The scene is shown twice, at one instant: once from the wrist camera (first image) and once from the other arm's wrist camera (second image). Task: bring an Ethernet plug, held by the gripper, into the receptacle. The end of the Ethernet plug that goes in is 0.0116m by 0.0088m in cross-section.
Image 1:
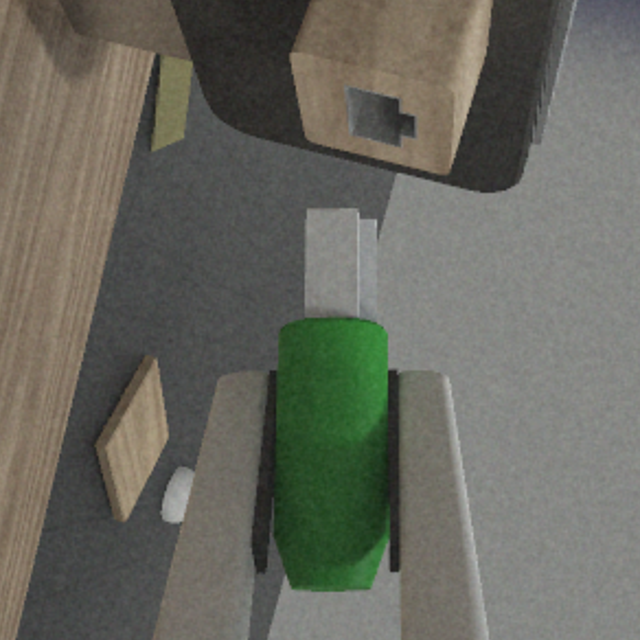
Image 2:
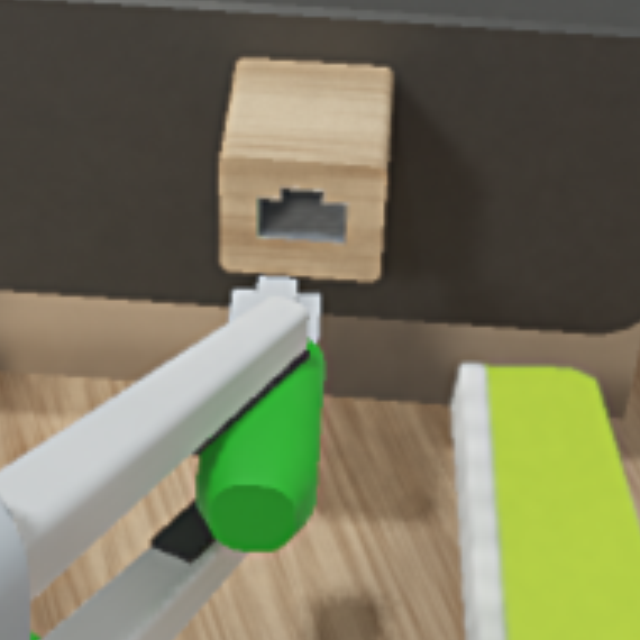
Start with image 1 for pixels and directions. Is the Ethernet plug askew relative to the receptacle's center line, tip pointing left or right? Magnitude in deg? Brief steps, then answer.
Tip at [335, 225]
30 mm back along its center line: [332, 449]
If it were straight, that would be at [262, 438]
The difference has a component of 70.0 px right
At about 8.14 px/mm, that's 70.0 / 8.14 = 8.6 mm
Its back end leans asin(8.6 / 30) = 17° that way, so its tip points left
So: 17° left
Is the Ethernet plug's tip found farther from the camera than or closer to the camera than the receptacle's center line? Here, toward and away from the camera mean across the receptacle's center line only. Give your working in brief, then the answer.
Image 1: tip at [335, 225], receptacle at [374, 117]
Image 2: tip at [276, 312], receptacle at [301, 220]
Let g be the gap along the axis, d the offset away from image 1's camera, and s the offset to the right in image 1
s ≈ -0.3 mm
In image 1 it looks 14.9 mm out along the axis: 0.87 g + 0.49 d = 14.9
In image 2 it looks -1.9 mm across the axis (right is positive): 0.99 d + 0.14 s = -1.9
Solving: g = 18.2 mm, d = -1.9 mm
So: Closer
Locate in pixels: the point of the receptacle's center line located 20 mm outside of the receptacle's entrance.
[331, 243]
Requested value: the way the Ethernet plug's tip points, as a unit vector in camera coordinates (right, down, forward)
[-0.01, -0.95, 0.31]
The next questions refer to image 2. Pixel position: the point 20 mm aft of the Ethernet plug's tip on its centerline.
[267, 392]
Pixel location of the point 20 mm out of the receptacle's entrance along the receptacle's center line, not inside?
[289, 323]
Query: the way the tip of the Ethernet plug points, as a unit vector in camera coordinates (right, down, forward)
[0.06, -0.48, 0.88]
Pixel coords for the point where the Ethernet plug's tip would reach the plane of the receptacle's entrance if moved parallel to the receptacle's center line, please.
[287, 219]
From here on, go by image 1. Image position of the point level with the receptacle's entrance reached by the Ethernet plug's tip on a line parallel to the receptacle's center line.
[374, 110]
